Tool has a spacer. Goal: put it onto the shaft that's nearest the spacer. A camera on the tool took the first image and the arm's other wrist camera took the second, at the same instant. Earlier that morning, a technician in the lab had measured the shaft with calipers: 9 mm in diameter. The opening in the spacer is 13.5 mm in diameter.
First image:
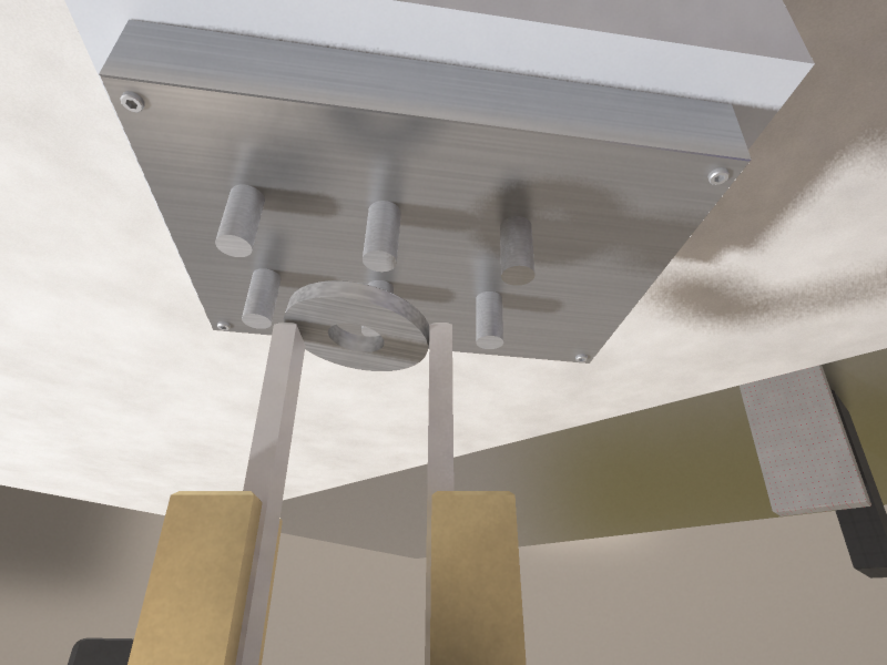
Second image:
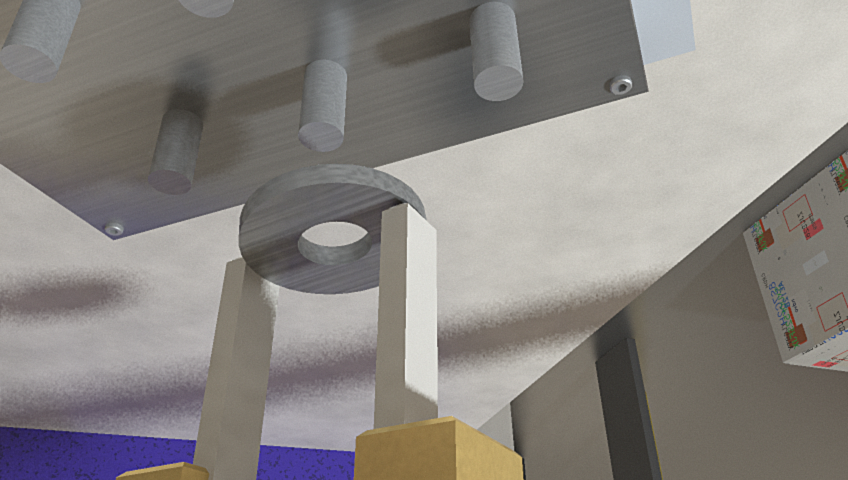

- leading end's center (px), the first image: (360, 322)
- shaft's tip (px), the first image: (379, 261)
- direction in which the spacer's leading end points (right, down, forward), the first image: [0.14, -0.86, 0.50]
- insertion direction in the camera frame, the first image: [0.03, -0.86, 0.51]
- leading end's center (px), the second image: (334, 225)
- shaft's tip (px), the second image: (320, 137)
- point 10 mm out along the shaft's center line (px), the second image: (317, 176)
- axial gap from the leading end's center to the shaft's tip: 20.5 mm
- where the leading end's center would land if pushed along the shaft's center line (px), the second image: (339, 140)
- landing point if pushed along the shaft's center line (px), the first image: (368, 254)
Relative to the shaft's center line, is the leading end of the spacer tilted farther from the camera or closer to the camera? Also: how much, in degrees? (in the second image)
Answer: 4° farther
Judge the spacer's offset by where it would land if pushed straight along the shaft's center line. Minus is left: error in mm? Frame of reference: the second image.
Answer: 3.8 mm
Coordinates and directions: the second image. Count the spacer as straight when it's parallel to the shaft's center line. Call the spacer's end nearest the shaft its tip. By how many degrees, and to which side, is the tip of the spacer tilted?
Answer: 5° to the left
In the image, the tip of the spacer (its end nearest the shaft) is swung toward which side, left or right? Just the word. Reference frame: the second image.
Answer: left
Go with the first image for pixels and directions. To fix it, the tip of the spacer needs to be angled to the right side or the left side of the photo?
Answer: It needs to be angled to the left side.
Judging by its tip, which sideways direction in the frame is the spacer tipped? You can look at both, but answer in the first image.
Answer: Right
